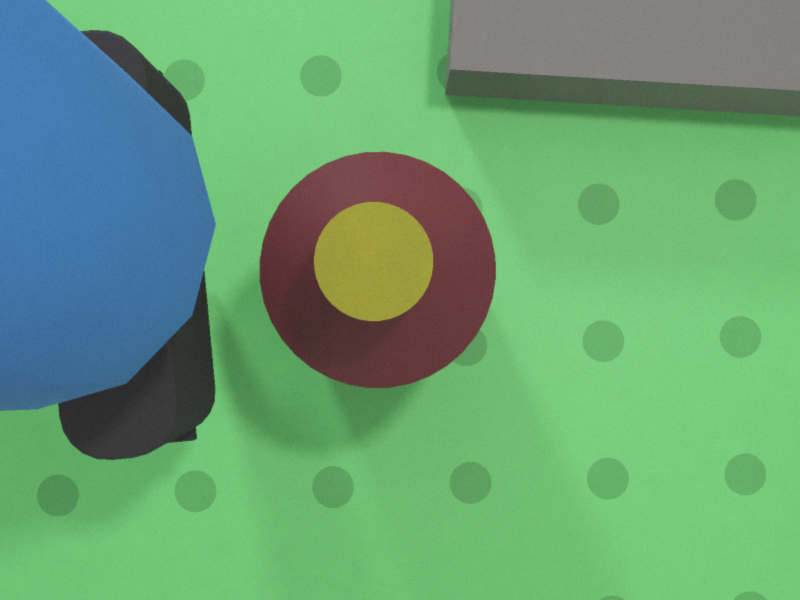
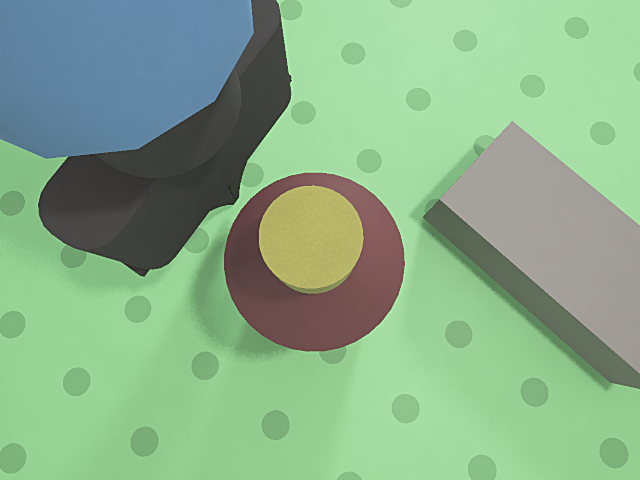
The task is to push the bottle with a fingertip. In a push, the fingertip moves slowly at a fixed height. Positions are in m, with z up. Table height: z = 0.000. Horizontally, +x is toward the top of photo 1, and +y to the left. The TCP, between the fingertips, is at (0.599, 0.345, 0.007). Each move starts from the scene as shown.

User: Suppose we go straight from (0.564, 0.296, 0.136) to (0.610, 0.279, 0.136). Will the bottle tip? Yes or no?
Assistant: Yes

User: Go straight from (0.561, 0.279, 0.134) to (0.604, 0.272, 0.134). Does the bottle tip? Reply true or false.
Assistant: true

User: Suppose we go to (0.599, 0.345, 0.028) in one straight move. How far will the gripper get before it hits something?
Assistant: All the way
